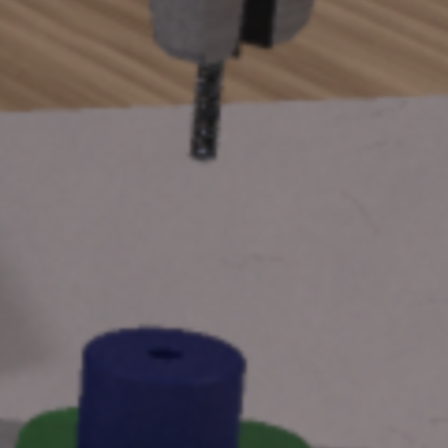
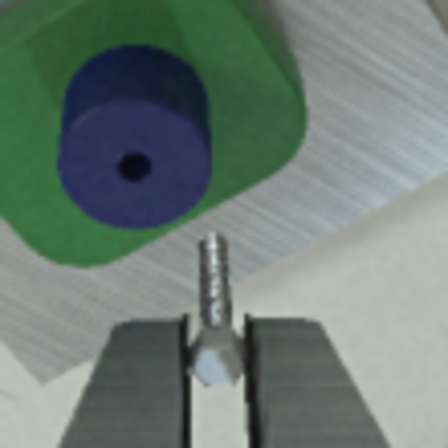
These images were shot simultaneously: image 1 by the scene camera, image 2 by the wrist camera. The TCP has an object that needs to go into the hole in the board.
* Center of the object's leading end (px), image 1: [202, 158]
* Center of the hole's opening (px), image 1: [164, 352]
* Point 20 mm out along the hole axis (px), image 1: [179, 166]
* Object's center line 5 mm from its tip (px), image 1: [206, 111]
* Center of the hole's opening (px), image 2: [134, 168]
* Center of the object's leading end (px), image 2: [213, 244]
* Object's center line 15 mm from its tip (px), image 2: [217, 337]
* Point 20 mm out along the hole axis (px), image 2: [132, 274]
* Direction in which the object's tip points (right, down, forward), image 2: [0.01, -0.62, 0.79]
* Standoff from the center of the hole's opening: 18.7 mm
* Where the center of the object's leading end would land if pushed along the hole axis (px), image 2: [208, 145]
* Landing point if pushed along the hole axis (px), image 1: [188, 329]

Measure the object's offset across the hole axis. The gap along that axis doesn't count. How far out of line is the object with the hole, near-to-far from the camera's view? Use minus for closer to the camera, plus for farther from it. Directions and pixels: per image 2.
-2.7 mm
